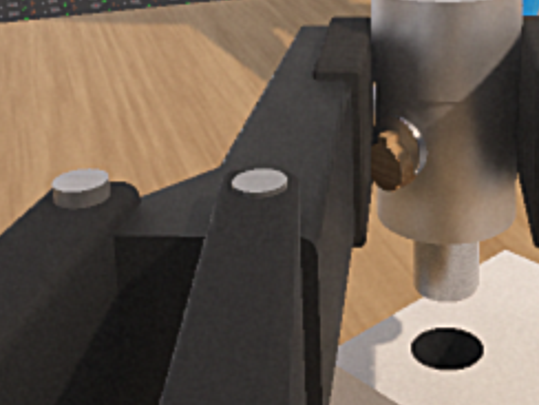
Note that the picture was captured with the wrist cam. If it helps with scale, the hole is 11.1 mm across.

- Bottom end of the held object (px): [446, 285]
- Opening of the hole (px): [447, 348]
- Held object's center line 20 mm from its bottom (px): [446, 159]
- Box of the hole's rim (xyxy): [410, 327, 484, 370]
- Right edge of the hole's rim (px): [484, 349]
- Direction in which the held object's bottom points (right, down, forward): [0.01, 0.97, 0.23]
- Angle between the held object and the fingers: 90°
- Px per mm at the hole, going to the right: 6.6
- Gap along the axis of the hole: 10.4 mm
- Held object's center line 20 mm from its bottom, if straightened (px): [446, 159]
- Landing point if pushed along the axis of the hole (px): [445, 348]
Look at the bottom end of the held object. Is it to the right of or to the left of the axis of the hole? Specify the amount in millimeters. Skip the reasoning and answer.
Left, 0.2 mm
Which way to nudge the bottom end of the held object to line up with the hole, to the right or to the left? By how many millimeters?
Right, 0.2 mm
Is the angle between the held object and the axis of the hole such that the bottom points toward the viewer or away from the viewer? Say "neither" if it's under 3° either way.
neither
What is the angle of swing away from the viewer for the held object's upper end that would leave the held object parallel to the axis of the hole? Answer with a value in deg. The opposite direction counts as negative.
0
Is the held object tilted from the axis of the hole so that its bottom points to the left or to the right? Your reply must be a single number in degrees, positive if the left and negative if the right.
0
